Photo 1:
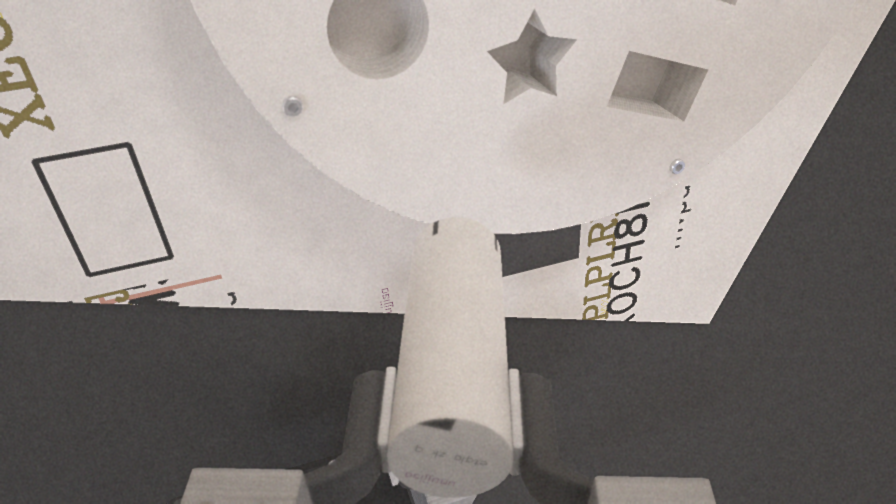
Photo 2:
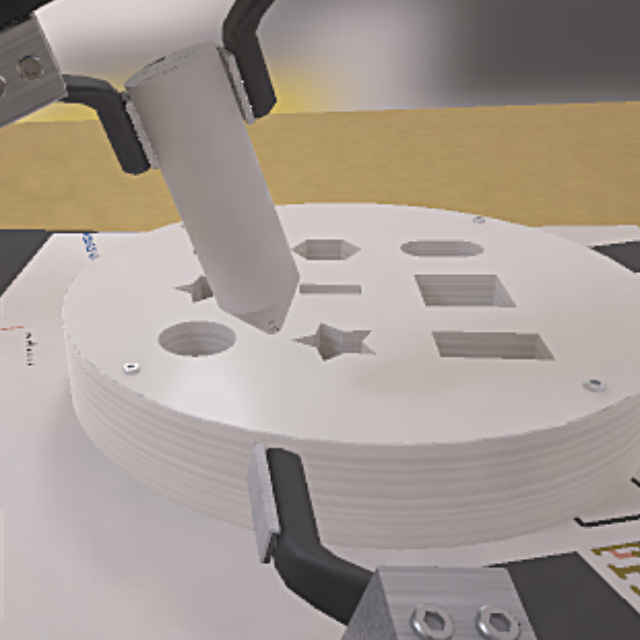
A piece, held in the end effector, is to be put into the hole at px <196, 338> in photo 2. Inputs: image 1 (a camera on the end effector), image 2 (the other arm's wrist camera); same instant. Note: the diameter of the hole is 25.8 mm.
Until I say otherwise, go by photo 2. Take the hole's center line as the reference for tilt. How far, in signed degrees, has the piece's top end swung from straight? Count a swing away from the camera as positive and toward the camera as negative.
-5°
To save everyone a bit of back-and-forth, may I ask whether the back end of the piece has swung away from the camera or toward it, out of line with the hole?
Toward
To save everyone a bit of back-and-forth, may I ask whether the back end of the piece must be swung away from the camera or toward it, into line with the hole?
Away
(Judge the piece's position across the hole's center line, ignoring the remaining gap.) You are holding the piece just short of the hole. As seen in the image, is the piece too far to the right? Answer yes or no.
Yes
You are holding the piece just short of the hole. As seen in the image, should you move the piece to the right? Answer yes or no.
No
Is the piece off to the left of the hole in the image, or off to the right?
It's off to the right.
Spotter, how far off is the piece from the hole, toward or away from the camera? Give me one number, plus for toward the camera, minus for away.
+42 mm
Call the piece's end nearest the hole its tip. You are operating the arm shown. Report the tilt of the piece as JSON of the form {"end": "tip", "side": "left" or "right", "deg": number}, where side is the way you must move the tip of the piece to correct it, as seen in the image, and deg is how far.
{"end": "tip", "side": "left", "deg": 19}
